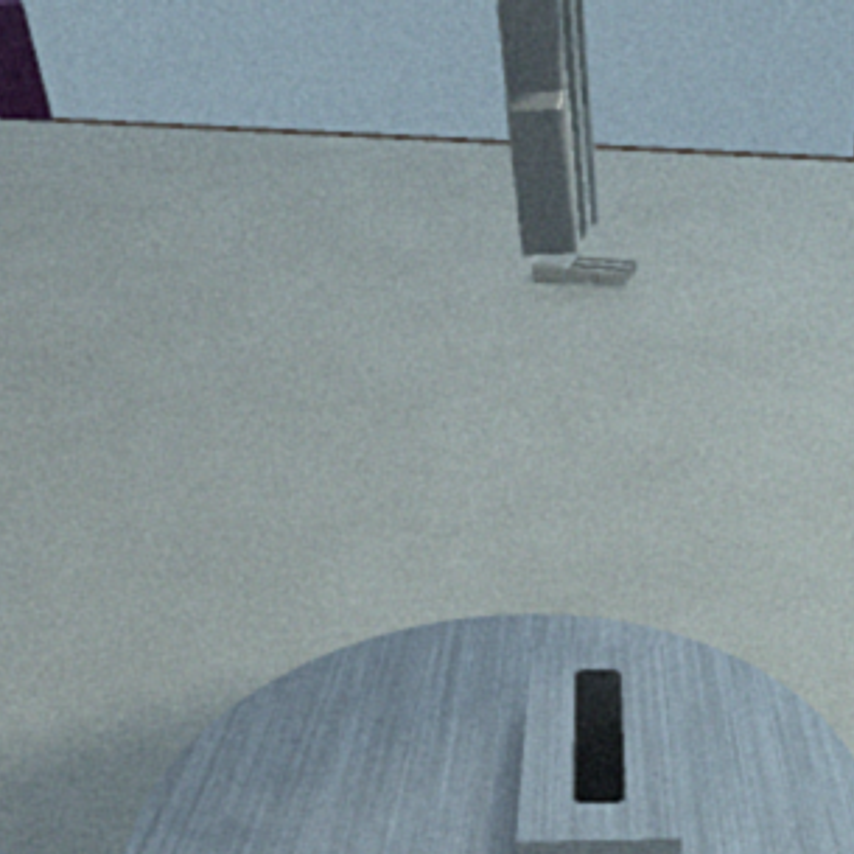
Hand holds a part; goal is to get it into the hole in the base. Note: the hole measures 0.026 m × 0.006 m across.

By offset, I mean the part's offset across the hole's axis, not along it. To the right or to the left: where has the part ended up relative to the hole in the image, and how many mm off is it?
To the left, 2.9 mm

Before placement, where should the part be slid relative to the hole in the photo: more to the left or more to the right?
It should be slid more to the right.

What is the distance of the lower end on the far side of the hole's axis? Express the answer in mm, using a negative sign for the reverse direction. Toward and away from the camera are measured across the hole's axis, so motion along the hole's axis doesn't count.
4.6

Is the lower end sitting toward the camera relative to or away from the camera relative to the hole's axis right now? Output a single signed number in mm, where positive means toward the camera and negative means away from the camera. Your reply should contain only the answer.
-4.6

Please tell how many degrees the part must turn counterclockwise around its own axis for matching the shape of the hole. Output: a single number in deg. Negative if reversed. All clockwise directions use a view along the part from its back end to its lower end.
4.9

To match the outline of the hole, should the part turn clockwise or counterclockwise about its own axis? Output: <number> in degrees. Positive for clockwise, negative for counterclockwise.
-4.9

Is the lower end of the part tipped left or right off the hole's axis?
Right

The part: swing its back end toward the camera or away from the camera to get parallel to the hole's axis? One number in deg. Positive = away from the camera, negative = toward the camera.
-6.7

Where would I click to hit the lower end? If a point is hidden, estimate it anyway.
(564, 237)

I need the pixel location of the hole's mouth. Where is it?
(598, 731)

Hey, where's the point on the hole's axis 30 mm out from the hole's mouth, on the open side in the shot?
(597, 503)

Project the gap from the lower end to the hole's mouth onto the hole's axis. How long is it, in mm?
55.4 mm

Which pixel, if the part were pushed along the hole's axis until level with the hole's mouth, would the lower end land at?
(574, 708)
